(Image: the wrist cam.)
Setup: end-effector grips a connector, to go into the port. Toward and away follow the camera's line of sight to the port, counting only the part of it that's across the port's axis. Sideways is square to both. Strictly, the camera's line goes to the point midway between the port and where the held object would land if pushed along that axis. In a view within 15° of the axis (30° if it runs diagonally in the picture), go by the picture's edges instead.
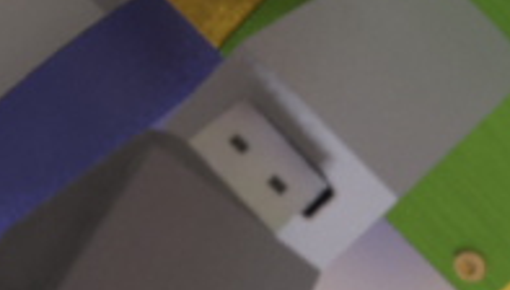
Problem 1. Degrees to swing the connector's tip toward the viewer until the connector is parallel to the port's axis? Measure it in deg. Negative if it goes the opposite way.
1.7
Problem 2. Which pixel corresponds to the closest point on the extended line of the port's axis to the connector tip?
(270, 169)
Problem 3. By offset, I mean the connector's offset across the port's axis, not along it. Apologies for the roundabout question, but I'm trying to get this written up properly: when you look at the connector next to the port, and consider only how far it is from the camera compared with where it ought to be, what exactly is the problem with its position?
It's too close to the camera
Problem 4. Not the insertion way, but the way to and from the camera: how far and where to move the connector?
1.6 mm farther from the camera
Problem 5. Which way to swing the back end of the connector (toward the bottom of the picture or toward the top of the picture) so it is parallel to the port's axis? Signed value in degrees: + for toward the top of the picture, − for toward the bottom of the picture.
3.0
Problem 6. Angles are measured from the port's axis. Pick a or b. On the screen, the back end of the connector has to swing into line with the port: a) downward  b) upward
b
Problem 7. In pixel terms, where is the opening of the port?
(278, 162)
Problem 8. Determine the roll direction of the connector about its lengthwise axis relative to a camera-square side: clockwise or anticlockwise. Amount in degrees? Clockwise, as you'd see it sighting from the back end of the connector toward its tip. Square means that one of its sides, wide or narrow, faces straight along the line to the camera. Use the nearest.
Clockwise, 1.7°
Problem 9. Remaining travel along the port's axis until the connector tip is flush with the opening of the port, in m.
0.0016 m
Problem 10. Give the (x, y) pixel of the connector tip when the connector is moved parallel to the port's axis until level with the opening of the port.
(280, 145)
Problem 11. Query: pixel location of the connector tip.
(272, 151)
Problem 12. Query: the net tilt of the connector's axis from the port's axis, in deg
3.4°
